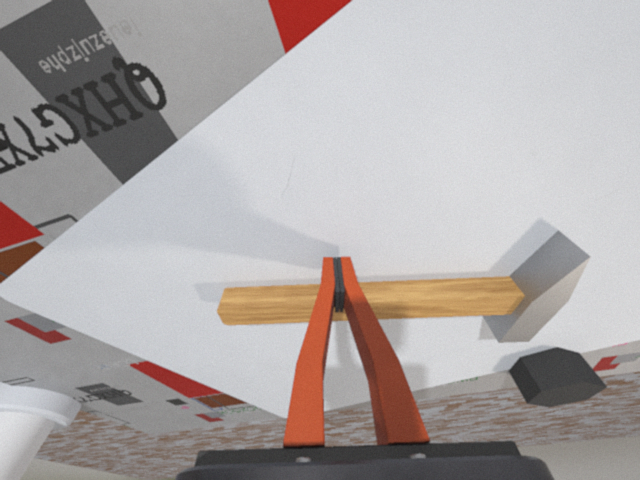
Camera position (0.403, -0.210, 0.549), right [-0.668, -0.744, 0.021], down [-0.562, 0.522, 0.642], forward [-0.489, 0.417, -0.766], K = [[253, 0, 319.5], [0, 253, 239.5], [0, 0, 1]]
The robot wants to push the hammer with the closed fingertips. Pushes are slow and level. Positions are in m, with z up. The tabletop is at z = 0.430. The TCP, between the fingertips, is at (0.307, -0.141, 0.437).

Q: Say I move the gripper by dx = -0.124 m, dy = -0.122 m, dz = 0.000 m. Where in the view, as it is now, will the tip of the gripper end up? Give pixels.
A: (591, 274)

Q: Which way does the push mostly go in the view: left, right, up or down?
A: right

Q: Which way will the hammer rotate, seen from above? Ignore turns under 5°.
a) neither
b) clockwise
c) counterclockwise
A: b
